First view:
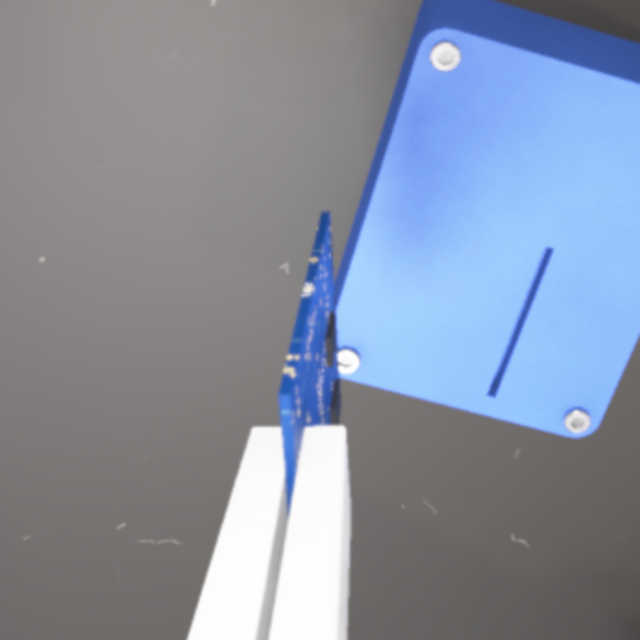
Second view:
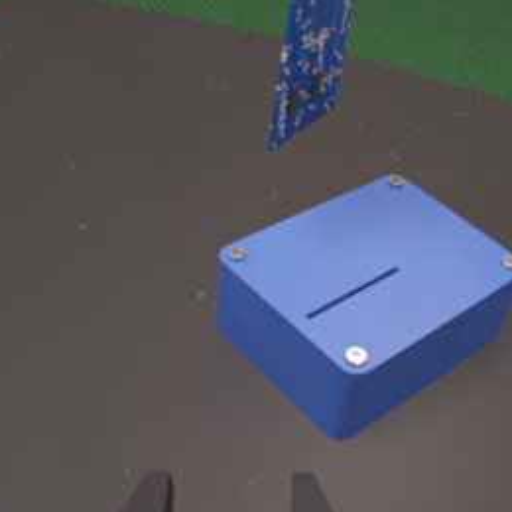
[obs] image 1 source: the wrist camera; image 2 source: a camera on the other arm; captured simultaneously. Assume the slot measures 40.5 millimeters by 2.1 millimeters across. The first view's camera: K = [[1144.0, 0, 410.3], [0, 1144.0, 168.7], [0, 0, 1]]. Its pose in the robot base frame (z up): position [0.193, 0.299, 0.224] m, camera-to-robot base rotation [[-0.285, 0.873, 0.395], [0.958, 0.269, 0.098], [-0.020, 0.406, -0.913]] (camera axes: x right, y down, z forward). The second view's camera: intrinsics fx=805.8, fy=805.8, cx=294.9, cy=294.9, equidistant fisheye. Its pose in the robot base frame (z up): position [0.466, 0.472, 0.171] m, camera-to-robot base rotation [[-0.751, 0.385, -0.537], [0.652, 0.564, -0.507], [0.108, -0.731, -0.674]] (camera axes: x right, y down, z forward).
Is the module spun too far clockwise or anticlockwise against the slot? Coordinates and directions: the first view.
anticlockwise
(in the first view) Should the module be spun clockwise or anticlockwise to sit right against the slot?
clockwise
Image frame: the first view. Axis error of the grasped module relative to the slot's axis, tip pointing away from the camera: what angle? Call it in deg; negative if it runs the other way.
4
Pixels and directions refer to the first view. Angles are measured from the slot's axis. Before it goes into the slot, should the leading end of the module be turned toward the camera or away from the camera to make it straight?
toward
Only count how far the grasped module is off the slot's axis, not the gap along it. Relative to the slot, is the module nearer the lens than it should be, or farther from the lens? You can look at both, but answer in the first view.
Nearer
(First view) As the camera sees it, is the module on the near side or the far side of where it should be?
the near side
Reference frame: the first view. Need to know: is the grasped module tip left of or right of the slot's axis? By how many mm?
Left, 38 mm
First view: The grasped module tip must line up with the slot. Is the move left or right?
Right
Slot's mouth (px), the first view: [519, 324]
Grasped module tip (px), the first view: [331, 309]
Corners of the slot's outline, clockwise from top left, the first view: [545, 246], [554, 248], [495, 397], [486, 395]
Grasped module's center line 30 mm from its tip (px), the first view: [316, 393]
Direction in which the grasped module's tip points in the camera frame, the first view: [0.02, -0.35, 0.94]
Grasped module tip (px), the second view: [302, 128]
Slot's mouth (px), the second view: [354, 291]
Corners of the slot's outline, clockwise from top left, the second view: [304, 315], [396, 266], [400, 269], [308, 319]
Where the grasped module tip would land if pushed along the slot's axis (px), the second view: [291, 209]
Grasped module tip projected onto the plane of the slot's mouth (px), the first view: [344, 229]
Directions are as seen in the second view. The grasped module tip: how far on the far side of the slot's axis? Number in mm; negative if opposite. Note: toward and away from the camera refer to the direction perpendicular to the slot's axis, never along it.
37
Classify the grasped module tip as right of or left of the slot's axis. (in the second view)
Left
